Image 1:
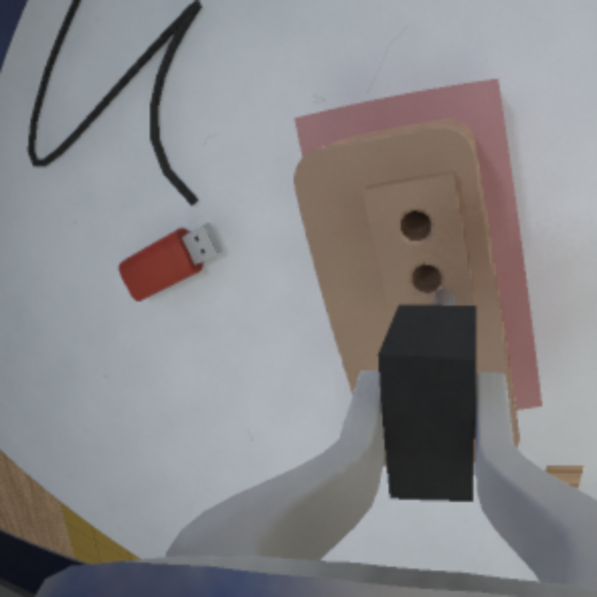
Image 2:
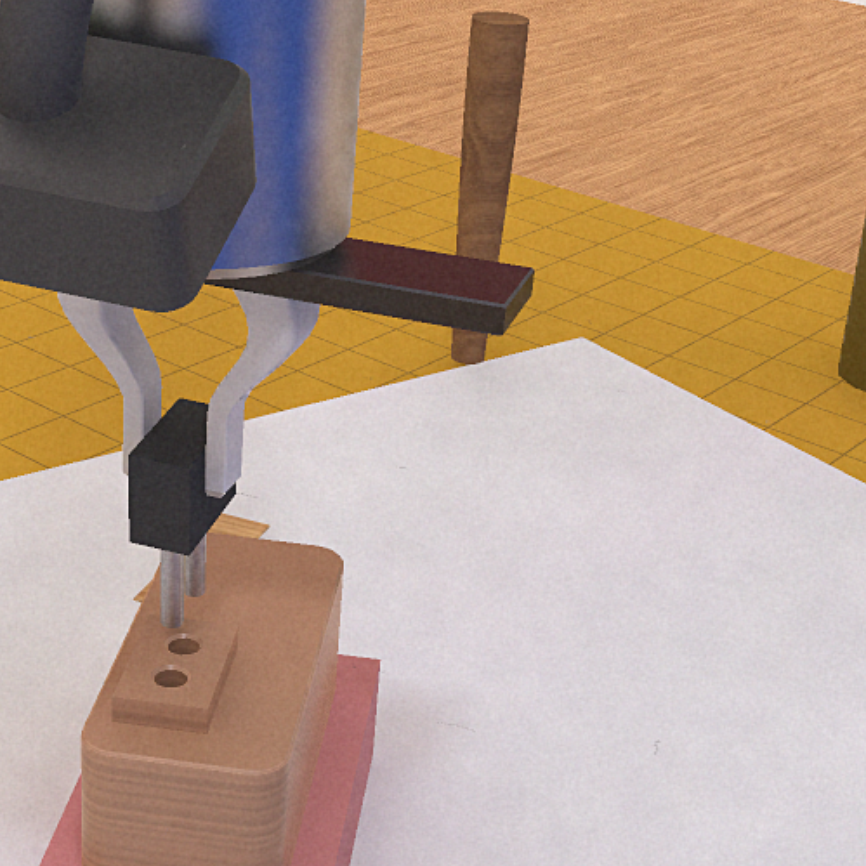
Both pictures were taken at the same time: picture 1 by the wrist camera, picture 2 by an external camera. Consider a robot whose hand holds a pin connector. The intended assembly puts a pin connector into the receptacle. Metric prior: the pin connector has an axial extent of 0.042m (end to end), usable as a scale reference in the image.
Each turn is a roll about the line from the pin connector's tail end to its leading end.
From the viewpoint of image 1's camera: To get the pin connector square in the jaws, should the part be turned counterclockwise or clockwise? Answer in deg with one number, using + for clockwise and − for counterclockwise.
0
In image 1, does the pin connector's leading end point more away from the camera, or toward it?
away
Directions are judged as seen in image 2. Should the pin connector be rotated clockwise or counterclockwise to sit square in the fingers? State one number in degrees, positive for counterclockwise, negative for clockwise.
0
